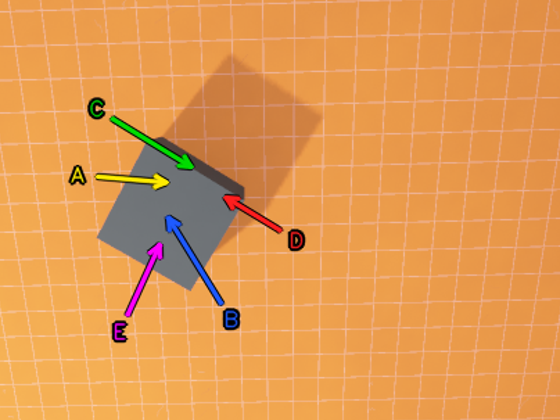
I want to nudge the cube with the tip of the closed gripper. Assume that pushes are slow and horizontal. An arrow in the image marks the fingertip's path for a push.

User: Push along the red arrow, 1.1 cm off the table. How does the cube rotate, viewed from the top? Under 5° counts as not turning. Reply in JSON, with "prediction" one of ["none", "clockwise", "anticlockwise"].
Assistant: {"prediction": "anticlockwise"}
